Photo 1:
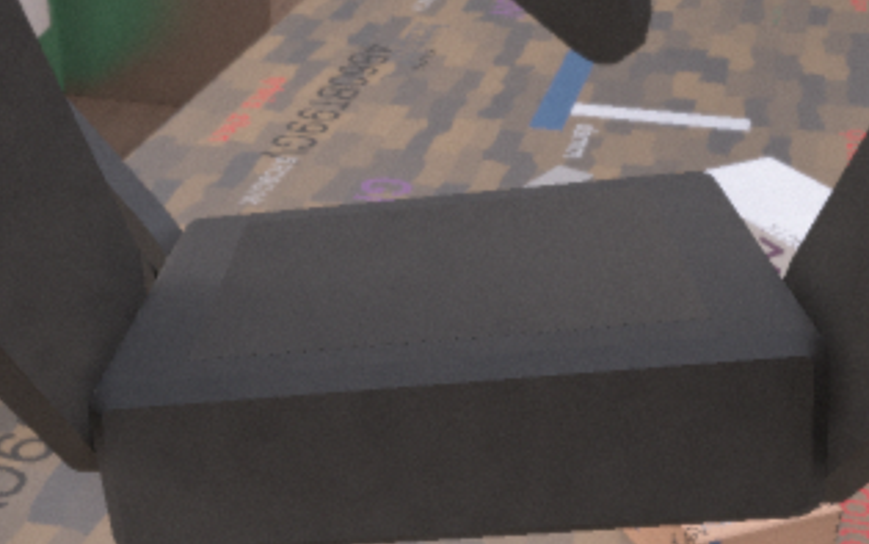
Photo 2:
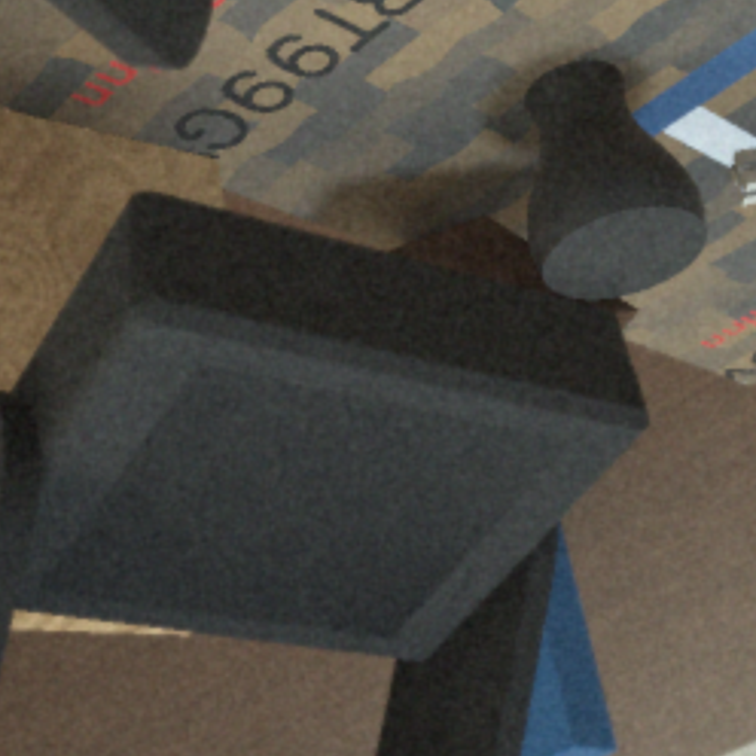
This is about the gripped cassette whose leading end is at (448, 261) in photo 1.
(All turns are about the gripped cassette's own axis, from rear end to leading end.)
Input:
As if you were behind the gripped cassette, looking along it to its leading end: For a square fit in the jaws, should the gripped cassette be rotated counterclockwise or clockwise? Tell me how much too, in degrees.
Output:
7° clockwise
